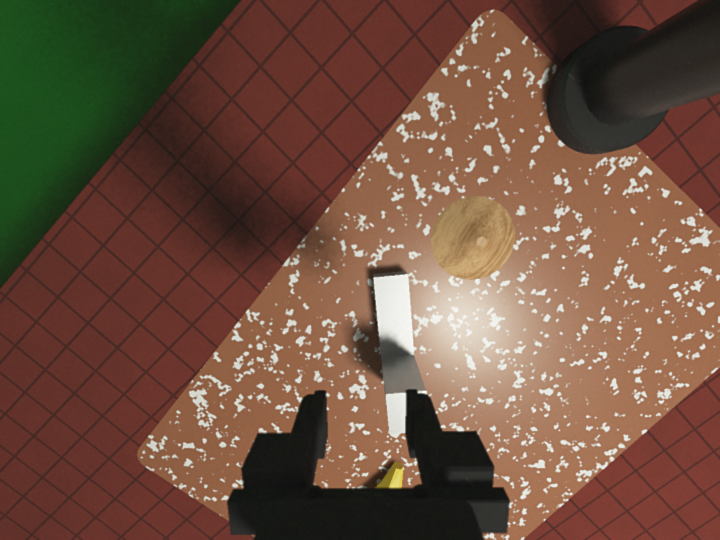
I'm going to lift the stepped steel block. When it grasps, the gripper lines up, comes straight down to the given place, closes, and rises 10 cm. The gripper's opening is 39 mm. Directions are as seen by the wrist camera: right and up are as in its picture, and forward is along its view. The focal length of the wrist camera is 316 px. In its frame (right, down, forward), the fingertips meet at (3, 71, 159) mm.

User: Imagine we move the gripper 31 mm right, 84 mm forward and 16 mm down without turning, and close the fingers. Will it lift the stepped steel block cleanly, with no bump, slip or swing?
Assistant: Yes

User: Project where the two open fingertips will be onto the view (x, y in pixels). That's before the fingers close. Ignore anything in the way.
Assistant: (379, 384) and (430, 383)

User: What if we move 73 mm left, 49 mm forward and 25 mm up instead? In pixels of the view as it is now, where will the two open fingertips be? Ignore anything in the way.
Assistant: (223, 341) and (283, 340)

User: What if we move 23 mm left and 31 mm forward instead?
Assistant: (294, 388) and (359, 388)

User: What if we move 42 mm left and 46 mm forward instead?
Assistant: (270, 380) and (330, 379)

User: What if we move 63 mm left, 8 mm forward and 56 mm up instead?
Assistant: (209, 300) and (283, 299)

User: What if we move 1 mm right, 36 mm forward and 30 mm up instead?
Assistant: (334, 336) and (397, 336)

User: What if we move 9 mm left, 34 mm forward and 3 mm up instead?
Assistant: (318, 381) and (382, 381)

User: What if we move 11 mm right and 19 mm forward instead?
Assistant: (350, 397) and (420, 396)

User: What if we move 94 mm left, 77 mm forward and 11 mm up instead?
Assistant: (212, 350) and (264, 350)
